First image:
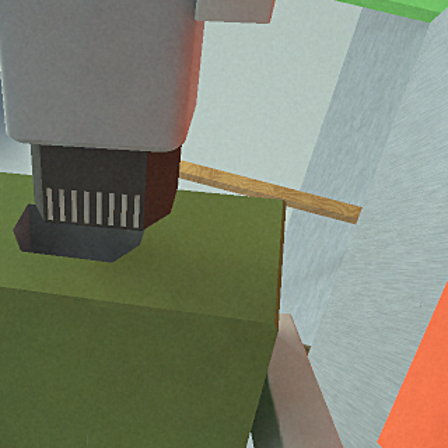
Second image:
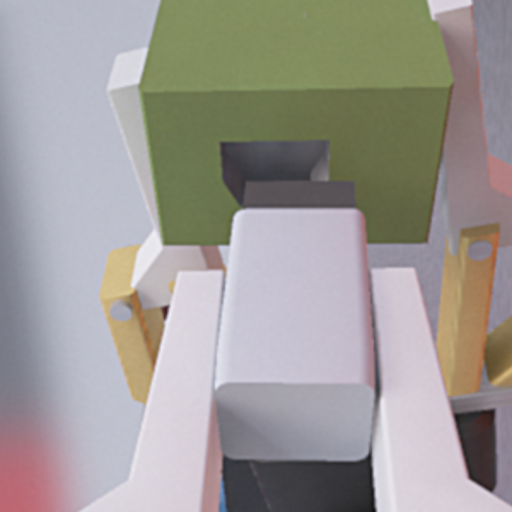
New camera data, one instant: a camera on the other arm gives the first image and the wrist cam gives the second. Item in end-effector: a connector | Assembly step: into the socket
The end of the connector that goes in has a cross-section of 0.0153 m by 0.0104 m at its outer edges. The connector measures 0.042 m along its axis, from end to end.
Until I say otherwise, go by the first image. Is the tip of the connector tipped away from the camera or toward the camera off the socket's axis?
Toward
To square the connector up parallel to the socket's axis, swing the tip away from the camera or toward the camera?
Away
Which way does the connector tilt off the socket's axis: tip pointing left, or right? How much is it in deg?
Right, 1 degree
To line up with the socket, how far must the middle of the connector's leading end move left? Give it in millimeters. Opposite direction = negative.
3.0
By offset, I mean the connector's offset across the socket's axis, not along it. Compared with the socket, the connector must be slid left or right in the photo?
Left
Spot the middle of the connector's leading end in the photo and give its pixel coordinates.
[102, 205]
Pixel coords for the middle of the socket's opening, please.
[77, 232]
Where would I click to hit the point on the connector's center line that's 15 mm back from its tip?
[104, 56]
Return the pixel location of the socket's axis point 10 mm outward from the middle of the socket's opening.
[76, 151]
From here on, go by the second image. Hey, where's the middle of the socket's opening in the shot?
[275, 174]
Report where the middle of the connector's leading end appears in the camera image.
[299, 212]
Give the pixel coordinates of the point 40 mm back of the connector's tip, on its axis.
[294, 410]
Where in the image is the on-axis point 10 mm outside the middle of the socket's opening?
[274, 214]
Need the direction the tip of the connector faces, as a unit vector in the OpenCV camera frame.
[0.05, -0.74, 0.67]
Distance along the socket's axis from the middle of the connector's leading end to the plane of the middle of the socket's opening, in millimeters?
5.5 mm
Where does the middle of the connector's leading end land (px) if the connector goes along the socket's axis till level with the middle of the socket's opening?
[299, 190]
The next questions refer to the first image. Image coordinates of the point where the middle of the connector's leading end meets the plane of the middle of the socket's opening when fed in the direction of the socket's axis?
[101, 248]
